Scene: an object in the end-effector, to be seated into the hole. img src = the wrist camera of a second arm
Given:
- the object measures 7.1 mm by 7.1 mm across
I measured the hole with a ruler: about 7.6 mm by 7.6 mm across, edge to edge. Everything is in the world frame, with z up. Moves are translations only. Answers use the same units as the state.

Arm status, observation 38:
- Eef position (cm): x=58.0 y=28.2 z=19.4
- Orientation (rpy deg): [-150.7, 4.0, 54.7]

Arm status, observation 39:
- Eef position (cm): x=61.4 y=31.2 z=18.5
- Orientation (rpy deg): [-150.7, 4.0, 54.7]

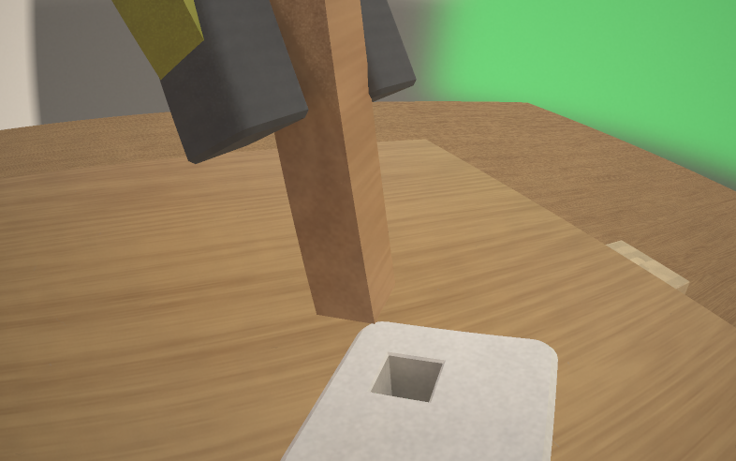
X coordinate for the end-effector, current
61.4 cm
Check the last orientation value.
[-150.7, 4.0, 54.7]
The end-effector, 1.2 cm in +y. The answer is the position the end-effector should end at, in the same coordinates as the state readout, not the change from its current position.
x=61.4 y=32.4 z=18.5
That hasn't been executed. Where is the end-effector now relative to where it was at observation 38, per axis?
x=3.4 y=3.0 z=-0.9
